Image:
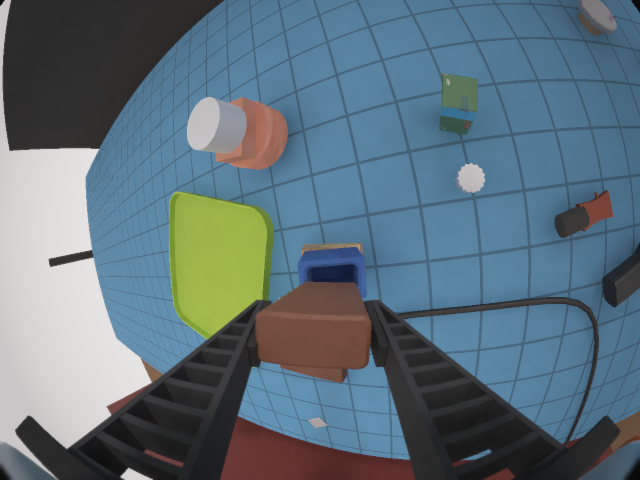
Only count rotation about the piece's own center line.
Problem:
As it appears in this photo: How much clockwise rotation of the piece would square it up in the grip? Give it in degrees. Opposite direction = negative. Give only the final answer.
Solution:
-1
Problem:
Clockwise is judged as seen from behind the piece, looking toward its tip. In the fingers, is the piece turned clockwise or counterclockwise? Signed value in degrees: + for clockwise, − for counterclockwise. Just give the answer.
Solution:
1
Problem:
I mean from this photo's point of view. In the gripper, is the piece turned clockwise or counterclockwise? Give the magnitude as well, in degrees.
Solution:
1° clockwise
